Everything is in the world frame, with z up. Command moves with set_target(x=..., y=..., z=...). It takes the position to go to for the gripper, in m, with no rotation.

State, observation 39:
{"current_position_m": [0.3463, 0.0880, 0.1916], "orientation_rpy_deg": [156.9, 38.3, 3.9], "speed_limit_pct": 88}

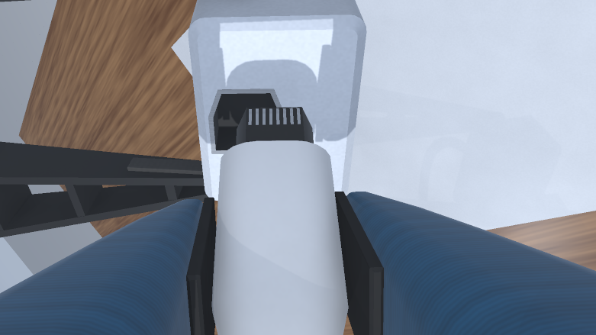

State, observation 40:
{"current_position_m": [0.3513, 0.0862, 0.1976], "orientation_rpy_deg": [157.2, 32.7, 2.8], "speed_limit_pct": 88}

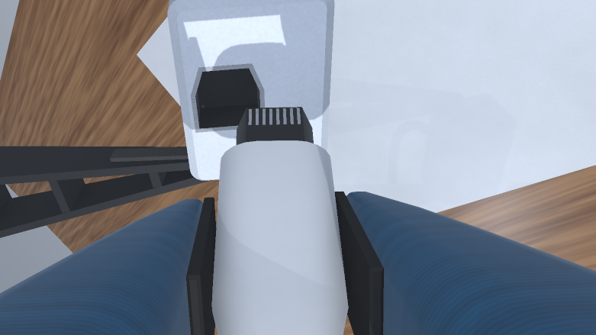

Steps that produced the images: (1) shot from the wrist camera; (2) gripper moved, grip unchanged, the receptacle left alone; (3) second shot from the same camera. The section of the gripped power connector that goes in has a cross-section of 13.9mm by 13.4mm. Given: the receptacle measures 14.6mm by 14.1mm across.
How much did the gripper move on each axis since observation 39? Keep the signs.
[0.0050, -0.0018, 0.0060]
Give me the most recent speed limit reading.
88%
